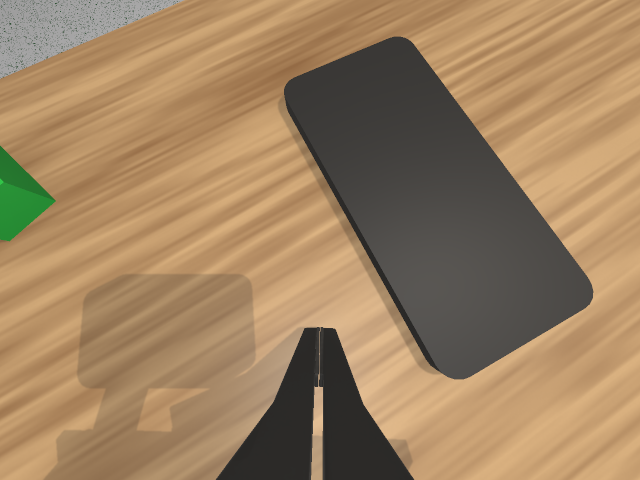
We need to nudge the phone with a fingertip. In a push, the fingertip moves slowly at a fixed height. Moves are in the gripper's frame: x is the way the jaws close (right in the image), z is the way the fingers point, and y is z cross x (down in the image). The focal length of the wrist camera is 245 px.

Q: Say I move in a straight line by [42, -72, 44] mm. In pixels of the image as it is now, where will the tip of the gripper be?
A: [414, 145]

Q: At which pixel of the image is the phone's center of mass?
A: [419, 184]

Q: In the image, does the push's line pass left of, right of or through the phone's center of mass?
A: Left of it

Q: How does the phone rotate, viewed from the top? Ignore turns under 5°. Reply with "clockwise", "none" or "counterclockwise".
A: clockwise
